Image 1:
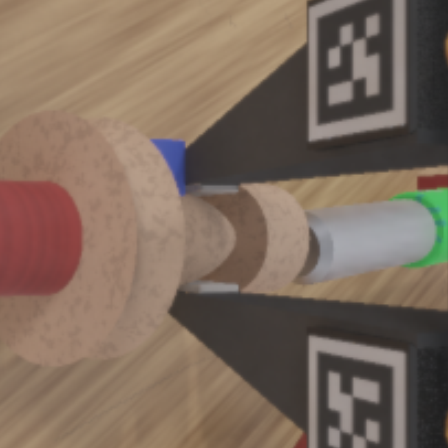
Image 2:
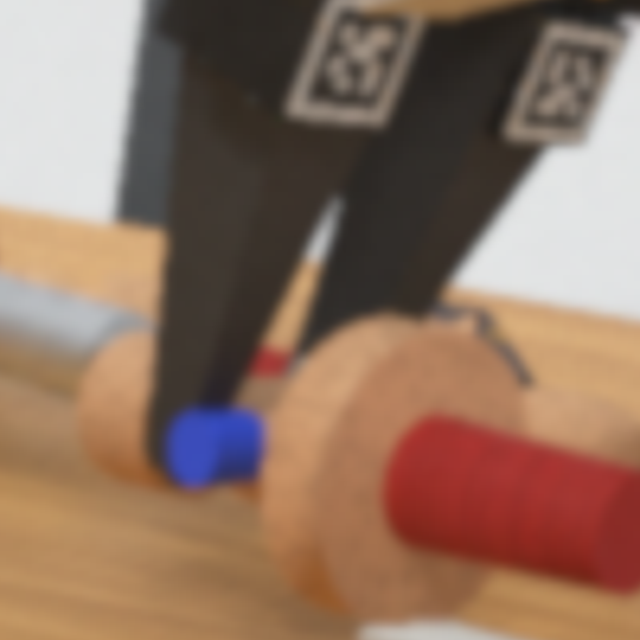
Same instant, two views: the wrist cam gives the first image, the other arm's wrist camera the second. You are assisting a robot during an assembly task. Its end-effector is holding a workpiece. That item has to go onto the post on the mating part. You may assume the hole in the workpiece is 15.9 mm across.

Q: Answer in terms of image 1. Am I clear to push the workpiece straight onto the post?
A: Not yet. Swing the workpiece's back end 5° toward the bottom of the picture and 5° to the far side, pivoting on its leading end. Shift the workpiece 3.0 mm toward the bottom of the picture and 4.4 mm to the near side. Then push it straight on.

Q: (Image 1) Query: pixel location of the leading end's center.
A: (262, 238)

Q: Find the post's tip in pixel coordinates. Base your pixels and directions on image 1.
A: (295, 248)

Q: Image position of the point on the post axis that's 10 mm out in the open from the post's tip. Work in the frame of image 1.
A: (263, 254)

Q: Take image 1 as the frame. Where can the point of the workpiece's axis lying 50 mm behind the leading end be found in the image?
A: (74, 238)

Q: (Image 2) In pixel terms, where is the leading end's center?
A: (135, 405)

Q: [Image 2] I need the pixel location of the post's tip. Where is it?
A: (133, 365)

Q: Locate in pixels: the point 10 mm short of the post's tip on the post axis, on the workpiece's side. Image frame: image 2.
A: (182, 381)

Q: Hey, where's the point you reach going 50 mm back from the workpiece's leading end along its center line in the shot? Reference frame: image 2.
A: (394, 472)

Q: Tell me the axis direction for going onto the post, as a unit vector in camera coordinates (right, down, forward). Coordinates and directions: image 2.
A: [-0.73, -0.20, 0.66]

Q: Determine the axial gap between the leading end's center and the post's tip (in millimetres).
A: 4.0 mm

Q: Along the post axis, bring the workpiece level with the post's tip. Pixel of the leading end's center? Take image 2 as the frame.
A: (116, 399)

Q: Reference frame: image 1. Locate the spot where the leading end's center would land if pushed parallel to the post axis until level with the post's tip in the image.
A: (275, 236)

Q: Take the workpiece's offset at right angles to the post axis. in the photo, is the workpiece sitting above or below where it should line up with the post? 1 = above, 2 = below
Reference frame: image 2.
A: 2

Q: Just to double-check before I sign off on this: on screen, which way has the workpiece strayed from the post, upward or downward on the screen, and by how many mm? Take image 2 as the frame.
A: Downward, 5.2 mm
